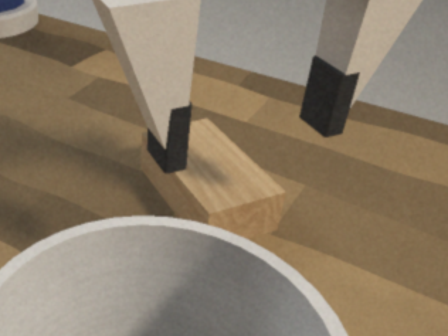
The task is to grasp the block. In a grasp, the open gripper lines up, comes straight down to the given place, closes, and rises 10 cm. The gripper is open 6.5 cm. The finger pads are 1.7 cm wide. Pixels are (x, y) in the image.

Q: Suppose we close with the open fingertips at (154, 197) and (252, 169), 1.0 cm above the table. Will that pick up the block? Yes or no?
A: Yes
